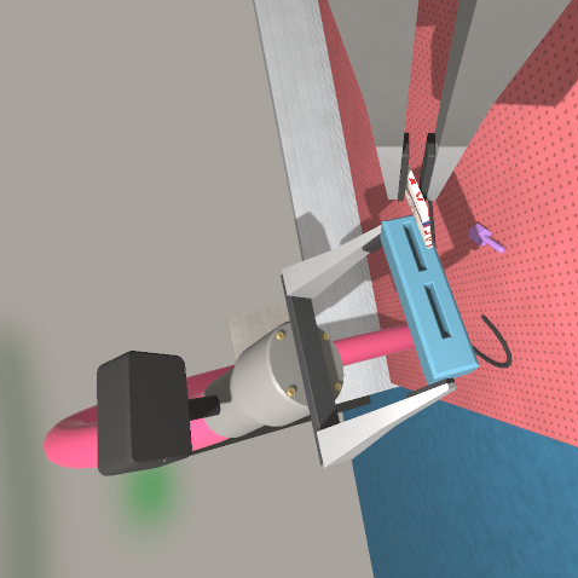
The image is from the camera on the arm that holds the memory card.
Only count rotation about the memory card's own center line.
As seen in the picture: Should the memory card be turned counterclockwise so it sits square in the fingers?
No
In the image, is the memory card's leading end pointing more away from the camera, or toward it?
Away
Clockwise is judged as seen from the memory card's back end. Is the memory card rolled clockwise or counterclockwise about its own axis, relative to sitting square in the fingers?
Counterclockwise
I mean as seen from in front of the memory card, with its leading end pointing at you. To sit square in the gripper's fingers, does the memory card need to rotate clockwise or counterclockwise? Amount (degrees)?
Counterclockwise, 20 degrees
